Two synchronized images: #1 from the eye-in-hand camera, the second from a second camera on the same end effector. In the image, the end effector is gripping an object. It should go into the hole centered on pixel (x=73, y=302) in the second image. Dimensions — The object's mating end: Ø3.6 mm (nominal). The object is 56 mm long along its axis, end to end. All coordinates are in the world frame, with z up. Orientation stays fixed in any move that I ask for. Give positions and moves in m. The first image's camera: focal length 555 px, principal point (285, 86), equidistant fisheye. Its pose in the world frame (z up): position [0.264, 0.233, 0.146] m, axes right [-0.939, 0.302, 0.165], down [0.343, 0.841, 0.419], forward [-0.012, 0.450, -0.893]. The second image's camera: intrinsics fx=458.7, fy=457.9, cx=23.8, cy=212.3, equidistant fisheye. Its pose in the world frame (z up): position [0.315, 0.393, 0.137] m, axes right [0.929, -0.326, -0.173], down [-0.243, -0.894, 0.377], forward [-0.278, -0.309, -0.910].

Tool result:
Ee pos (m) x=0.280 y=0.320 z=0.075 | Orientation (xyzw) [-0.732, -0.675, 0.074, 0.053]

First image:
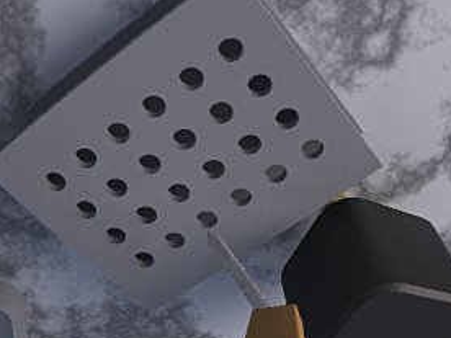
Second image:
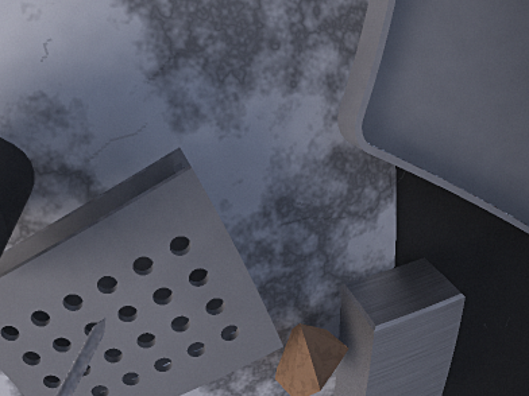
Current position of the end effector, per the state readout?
x=0.280 y=0.320 z=0.075

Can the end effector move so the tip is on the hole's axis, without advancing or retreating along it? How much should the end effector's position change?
x=-0.010 y=0.001 z=0.000

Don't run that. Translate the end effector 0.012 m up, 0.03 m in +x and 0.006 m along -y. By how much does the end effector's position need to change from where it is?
x=0.030 y=-0.006 z=0.012
